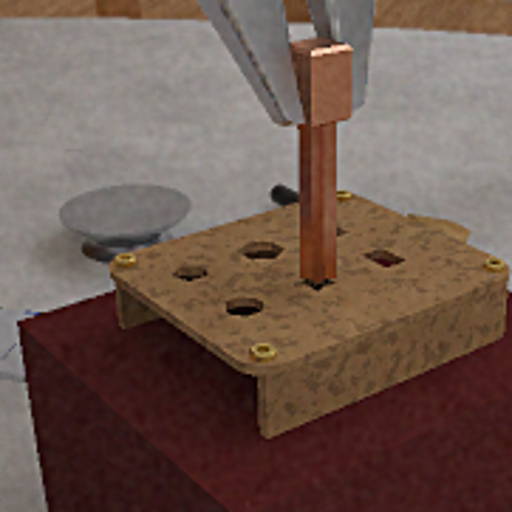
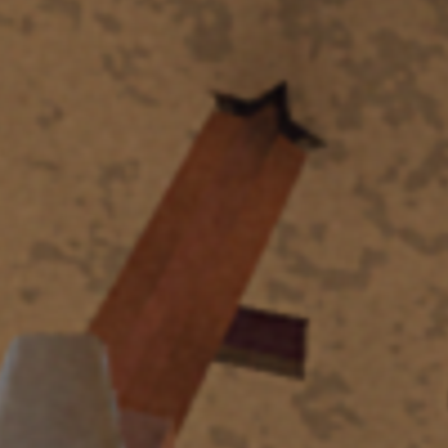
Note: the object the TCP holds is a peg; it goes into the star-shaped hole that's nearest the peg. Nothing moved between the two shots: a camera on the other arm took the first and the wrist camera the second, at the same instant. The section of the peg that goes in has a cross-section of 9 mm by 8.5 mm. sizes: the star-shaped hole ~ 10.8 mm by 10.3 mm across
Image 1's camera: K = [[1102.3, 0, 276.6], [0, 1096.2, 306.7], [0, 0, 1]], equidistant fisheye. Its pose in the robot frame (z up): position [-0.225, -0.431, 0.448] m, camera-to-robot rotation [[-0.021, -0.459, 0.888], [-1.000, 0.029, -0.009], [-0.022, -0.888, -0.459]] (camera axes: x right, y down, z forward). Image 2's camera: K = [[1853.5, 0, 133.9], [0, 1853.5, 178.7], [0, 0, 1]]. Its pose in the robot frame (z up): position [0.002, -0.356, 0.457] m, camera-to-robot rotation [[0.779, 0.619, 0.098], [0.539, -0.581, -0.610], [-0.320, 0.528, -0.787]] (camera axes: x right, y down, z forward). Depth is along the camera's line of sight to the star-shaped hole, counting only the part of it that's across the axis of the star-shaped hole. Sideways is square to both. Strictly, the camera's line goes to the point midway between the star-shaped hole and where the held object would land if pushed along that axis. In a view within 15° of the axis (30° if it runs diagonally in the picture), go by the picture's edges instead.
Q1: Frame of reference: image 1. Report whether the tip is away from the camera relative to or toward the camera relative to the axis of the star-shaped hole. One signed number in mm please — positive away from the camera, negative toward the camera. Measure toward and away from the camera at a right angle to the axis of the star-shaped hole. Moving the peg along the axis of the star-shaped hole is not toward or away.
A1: 0.1

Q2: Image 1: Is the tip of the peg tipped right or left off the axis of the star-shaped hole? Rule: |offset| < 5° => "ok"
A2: ok

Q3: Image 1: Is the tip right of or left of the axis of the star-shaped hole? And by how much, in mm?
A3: Right, 0.4 mm

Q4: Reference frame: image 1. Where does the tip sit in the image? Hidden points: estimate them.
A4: (318, 275)

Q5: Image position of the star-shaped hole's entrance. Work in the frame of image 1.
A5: (316, 281)

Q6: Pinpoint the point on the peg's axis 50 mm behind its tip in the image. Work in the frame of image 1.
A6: (316, 83)

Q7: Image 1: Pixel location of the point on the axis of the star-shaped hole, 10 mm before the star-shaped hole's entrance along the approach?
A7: (316, 244)

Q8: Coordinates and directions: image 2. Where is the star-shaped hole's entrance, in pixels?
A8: (261, 133)

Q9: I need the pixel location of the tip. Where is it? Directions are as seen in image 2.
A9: (254, 145)

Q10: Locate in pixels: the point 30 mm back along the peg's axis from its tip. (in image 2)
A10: (143, 360)

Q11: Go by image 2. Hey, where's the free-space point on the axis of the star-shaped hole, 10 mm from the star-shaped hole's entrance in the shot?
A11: (228, 196)

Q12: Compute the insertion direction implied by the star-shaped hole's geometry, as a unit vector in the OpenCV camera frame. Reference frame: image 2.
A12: [0.32, -0.53, 0.79]

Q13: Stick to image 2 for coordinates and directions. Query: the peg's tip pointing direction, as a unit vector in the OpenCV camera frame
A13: [0.32, -0.53, 0.79]

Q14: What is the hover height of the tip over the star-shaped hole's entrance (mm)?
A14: 1.5 mm

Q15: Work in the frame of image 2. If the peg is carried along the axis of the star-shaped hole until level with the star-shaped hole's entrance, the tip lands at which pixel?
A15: (259, 136)

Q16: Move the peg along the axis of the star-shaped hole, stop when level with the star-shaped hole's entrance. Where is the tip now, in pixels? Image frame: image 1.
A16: (318, 281)

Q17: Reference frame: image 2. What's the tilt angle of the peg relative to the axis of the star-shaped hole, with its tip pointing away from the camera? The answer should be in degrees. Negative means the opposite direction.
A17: 0.1
